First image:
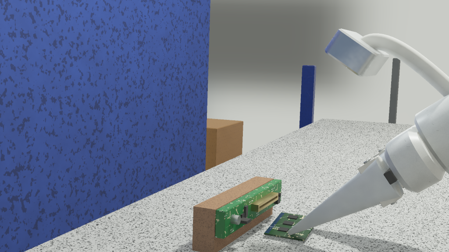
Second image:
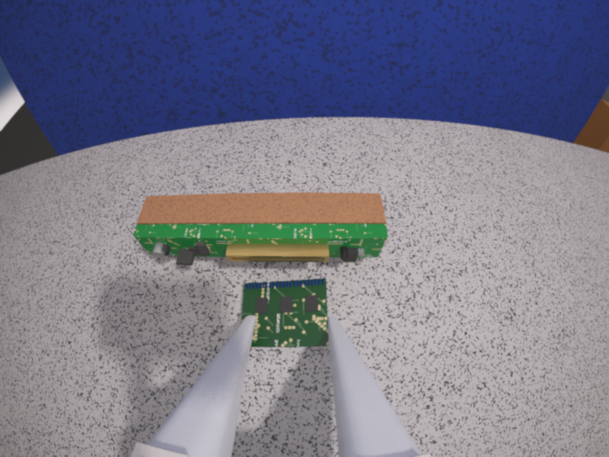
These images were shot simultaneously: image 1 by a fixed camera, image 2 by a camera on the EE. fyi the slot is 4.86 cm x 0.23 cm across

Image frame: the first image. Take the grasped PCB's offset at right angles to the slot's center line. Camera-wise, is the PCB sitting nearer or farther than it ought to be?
farther

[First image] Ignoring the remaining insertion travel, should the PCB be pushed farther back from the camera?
No.

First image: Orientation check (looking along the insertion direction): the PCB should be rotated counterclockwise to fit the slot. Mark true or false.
False

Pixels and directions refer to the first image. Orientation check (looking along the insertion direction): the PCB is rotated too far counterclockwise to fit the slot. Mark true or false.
True

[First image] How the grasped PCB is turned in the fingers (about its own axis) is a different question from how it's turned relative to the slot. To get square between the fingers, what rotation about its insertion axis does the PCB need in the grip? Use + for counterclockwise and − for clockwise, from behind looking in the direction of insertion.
-10°

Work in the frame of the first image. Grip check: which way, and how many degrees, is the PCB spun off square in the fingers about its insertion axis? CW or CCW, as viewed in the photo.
CCW 10°

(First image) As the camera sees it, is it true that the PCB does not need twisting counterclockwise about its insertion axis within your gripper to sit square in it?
Yes

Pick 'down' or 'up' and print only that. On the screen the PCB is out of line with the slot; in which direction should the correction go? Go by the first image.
up
